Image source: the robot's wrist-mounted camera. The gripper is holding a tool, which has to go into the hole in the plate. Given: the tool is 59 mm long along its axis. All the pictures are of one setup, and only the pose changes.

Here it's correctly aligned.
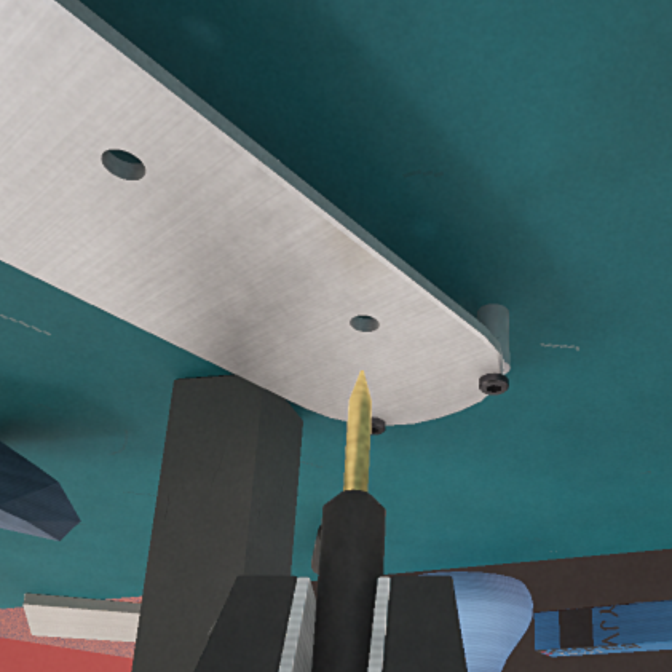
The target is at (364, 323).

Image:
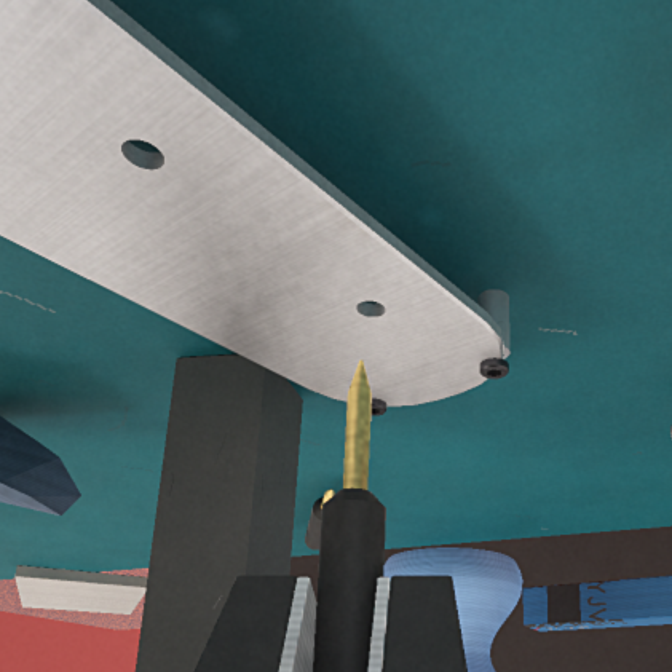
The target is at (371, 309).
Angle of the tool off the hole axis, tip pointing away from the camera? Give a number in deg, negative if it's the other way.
-3

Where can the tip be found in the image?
(361, 360)

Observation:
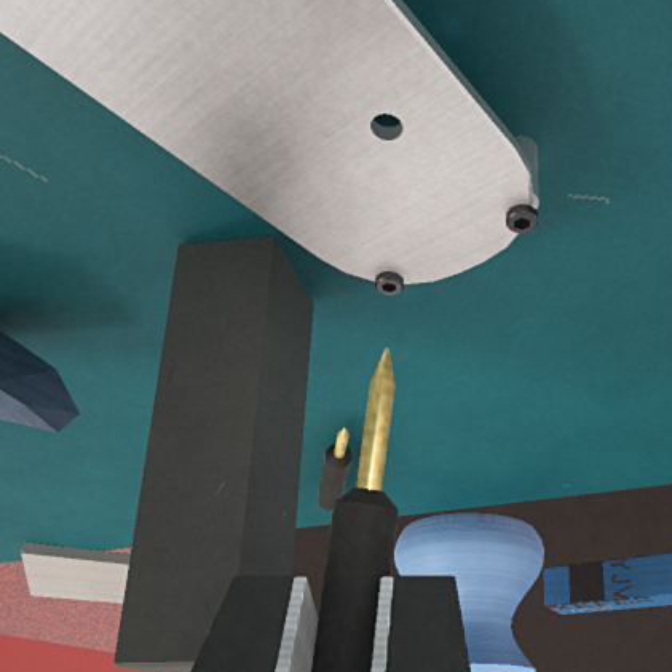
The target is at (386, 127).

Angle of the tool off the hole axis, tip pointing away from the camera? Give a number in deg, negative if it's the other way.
-15

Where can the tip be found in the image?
(387, 348)

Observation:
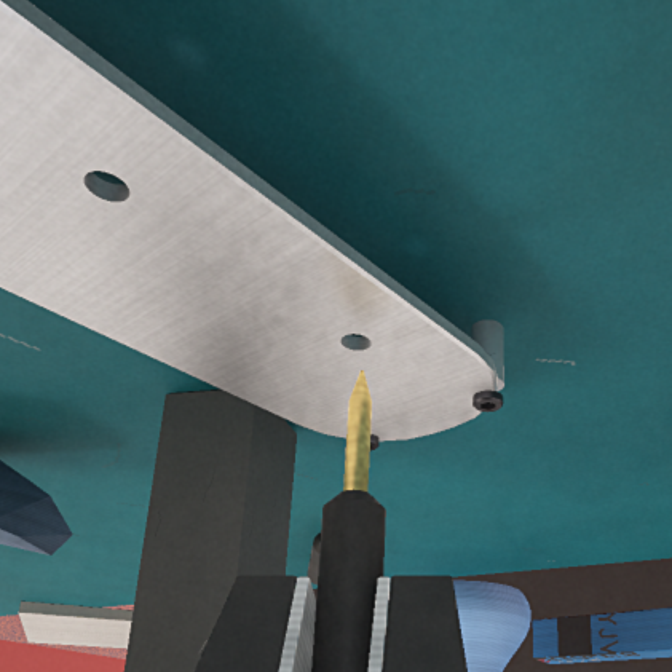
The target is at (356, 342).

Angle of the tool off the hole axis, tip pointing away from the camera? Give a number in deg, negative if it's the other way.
0

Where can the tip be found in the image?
(362, 371)

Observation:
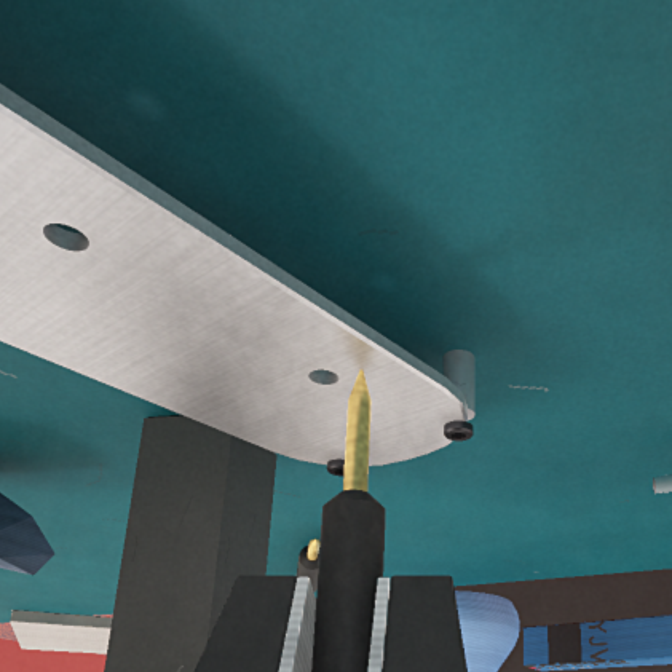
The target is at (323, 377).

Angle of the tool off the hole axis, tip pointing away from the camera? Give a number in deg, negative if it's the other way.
0

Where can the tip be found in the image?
(361, 370)

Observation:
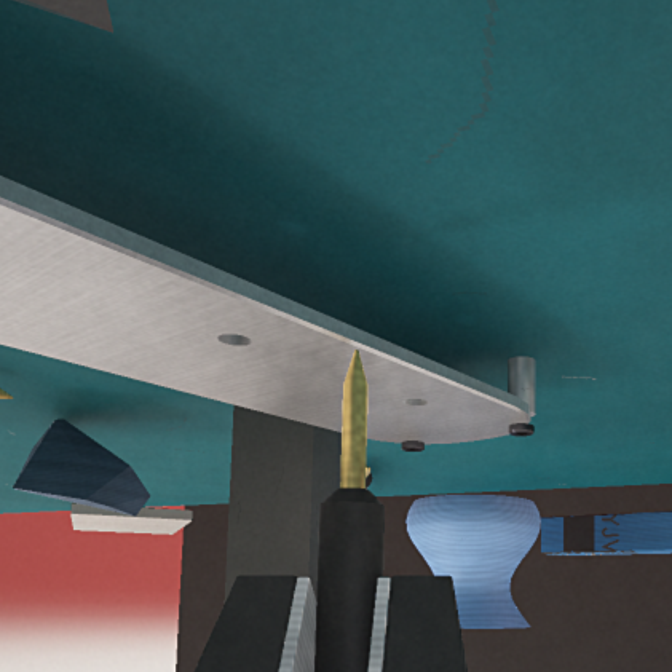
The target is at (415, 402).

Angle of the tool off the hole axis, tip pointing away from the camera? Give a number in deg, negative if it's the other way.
0

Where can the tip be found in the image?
(356, 350)

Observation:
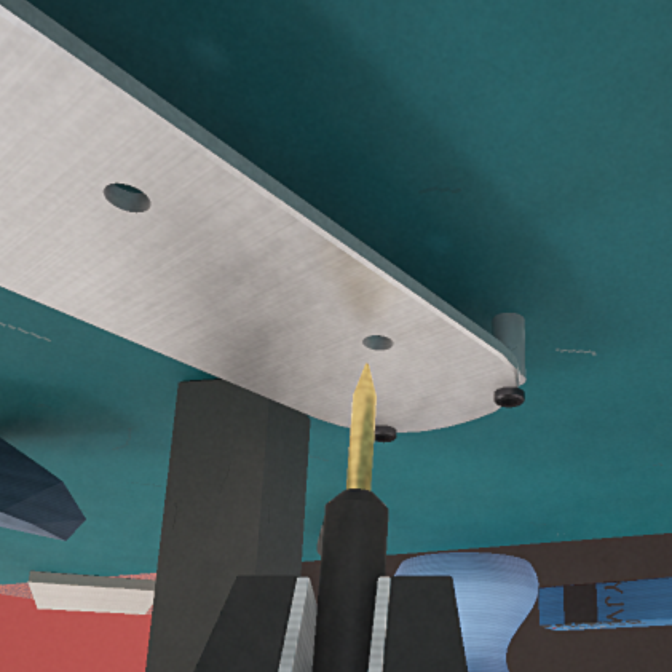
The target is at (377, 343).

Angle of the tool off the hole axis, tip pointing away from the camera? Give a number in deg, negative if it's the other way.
0

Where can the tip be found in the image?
(367, 364)
